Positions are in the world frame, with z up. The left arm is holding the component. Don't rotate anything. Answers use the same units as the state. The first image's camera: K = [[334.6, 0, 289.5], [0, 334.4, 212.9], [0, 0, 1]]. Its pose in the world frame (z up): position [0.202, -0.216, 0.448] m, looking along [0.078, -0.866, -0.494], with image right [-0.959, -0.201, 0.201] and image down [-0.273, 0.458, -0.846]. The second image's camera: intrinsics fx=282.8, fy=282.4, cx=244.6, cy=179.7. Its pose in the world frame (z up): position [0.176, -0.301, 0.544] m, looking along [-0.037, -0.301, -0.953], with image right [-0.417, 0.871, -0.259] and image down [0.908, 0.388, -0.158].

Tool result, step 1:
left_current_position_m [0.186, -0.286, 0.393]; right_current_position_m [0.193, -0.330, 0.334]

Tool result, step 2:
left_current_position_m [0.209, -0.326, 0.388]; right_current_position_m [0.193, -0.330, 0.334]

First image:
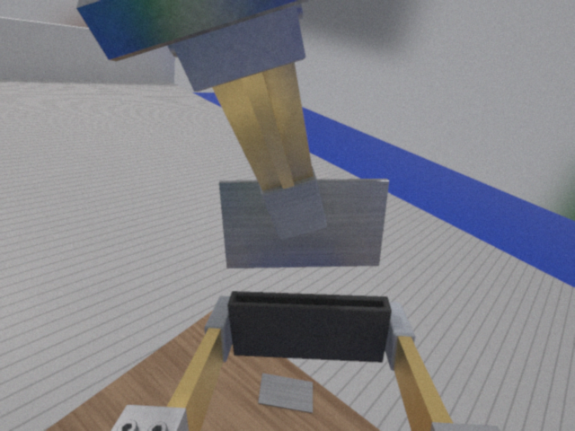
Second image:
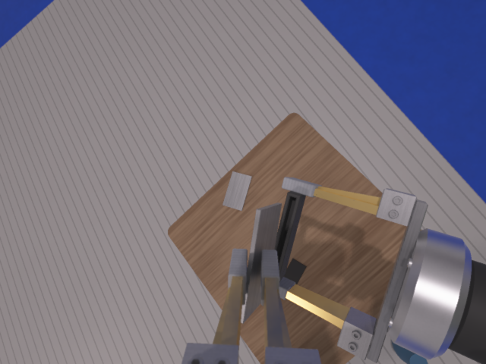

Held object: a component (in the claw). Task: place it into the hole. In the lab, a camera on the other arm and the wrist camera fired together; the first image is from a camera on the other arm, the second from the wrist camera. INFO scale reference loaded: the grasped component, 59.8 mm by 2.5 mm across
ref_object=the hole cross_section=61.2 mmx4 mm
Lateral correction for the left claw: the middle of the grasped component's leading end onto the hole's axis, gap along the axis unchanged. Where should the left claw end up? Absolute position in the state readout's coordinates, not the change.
[0.206, -0.325, 0.389]
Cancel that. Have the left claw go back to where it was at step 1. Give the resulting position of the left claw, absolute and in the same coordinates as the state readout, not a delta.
[0.186, -0.286, 0.393]
